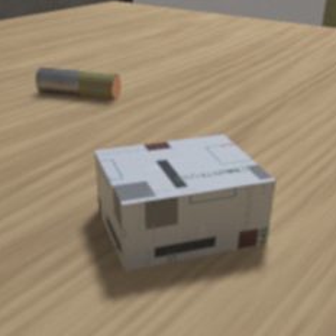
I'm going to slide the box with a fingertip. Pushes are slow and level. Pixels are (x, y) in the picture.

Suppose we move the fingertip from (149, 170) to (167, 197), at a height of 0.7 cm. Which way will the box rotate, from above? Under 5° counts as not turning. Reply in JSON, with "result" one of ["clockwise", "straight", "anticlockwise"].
{"result": "straight"}

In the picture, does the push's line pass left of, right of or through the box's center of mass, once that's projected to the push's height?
Through it

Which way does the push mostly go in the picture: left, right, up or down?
down
